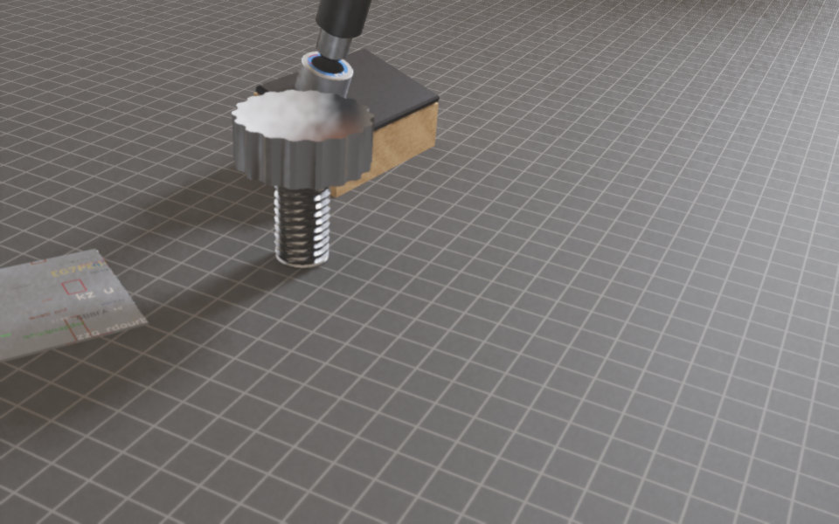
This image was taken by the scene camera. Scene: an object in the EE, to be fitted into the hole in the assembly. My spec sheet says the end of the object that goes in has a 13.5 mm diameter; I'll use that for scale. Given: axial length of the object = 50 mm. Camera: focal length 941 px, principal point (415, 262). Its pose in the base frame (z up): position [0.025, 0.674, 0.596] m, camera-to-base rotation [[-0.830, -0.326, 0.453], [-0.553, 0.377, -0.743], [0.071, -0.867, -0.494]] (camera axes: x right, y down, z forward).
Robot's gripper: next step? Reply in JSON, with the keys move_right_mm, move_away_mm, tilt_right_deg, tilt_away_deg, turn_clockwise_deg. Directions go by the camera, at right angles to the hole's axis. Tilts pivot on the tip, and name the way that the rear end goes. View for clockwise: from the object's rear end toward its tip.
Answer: {"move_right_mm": 0.0, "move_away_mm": -0.2, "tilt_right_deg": 0, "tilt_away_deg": 0, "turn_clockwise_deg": 0}
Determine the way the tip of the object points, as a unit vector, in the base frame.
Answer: [0.28, 0.00, -0.96]
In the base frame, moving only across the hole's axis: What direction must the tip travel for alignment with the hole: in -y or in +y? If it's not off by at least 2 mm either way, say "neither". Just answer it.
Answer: neither
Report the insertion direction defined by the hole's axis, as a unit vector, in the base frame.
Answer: [0.28, 0.00, -0.96]
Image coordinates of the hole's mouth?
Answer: (327, 65)
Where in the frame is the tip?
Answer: (330, 55)
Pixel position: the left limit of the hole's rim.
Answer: (311, 60)
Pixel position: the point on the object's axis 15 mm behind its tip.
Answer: (339, 23)
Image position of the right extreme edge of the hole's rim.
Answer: (344, 70)
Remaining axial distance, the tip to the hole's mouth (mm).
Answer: 4.5 mm
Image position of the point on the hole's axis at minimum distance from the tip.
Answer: (330, 55)
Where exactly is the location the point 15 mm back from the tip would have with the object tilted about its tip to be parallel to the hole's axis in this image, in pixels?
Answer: (339, 23)
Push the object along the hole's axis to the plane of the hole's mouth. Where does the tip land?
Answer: (327, 64)
